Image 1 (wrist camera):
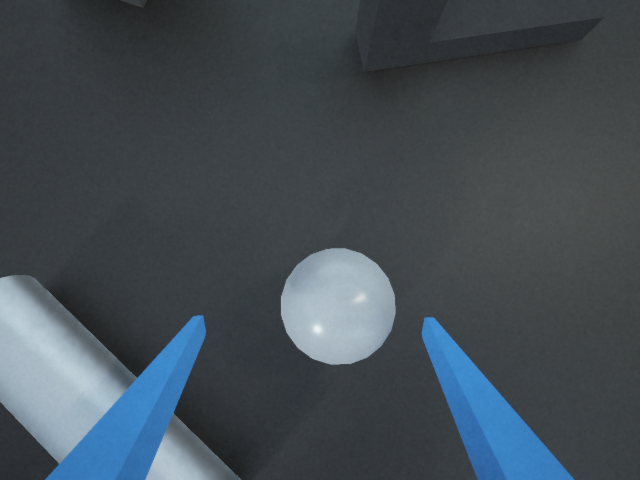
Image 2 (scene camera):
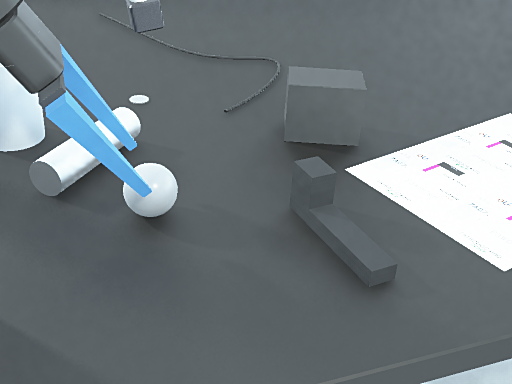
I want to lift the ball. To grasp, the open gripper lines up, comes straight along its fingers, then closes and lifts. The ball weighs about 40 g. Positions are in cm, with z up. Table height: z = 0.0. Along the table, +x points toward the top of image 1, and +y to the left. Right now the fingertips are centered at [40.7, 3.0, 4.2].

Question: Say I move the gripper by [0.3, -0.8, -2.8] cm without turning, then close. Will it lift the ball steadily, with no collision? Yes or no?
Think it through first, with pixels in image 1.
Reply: Open fingertips: [241, 312] and [421, 314]
Their height above the table: 1.5 cm
Way in: clear.
The fingers overlap it by 3.1 cm from their tips.
Width at the pads: 4.9 cm
Once gripped, the pads press on it about 10° from head-on.
Weight: about 40 g
Center of mass: [337, 304]
The pads can hold that.
Answer: Yes
